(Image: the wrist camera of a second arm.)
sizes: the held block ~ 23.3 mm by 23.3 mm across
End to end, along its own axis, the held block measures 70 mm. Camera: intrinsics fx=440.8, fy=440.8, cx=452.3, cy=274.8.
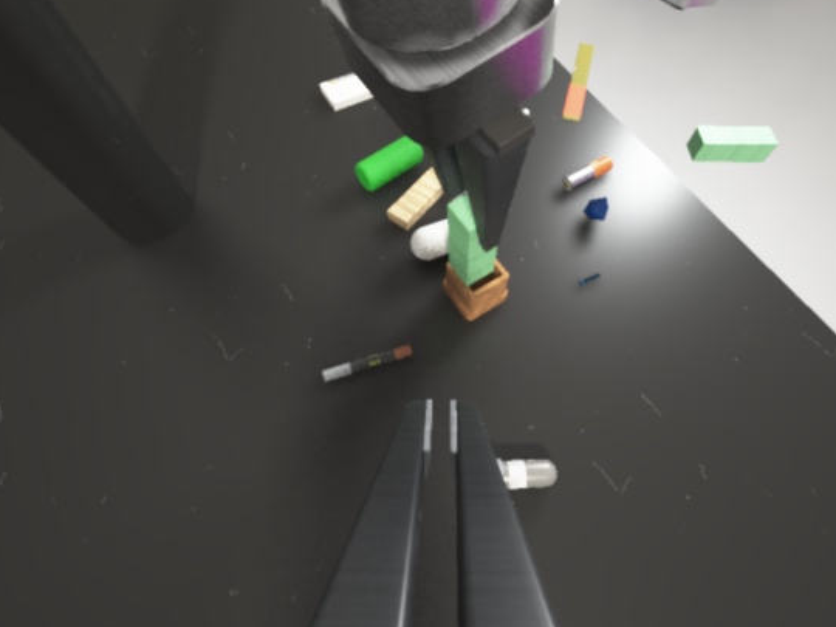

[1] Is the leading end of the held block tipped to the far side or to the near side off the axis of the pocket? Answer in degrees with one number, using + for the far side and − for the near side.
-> 3
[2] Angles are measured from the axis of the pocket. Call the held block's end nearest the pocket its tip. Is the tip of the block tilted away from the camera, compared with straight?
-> Yes
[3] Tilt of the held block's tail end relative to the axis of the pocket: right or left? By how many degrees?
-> Left, 1°
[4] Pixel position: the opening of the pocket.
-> (477, 269)
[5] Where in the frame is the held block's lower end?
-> (470, 267)
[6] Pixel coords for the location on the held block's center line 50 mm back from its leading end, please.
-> (473, 228)
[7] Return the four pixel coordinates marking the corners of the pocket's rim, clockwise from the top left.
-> (451, 265), (481, 248), (503, 274), (472, 292)
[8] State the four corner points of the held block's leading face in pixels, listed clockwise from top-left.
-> (448, 263), (474, 248), (493, 271), (466, 286)
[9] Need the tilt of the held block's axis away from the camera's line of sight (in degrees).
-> 29°
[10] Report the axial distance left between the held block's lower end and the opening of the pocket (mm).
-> 3.8 mm
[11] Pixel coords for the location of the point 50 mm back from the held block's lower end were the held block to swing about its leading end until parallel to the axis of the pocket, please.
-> (475, 225)
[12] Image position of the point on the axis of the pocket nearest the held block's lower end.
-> (477, 267)
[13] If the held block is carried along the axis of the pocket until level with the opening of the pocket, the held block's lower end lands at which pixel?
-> (470, 269)
